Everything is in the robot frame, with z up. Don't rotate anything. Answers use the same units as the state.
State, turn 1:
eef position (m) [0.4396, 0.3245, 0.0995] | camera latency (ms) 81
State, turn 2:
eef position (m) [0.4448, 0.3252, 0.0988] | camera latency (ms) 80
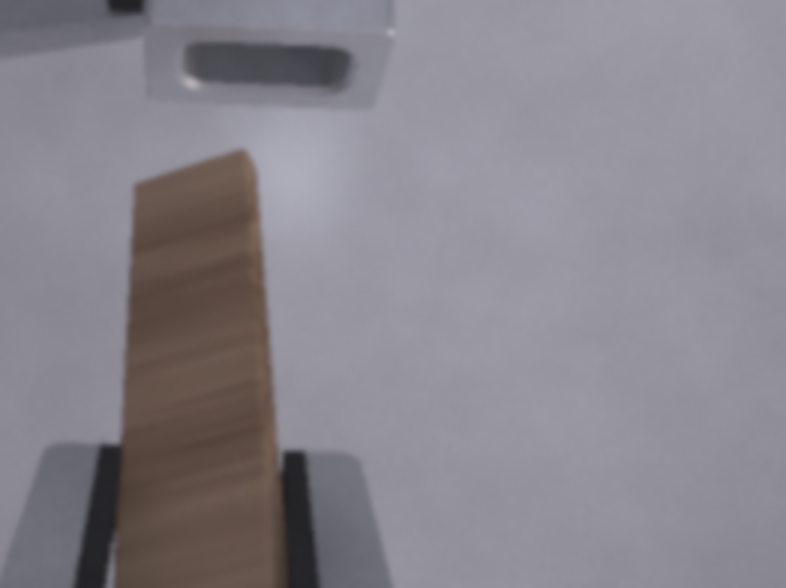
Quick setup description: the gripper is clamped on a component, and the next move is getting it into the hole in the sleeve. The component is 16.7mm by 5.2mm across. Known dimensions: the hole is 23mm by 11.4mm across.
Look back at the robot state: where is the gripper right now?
[0.4448, 0.3252, 0.0988]
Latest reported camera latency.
80 ms
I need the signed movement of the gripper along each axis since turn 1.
[0.0052, 0.0007, -0.0007]
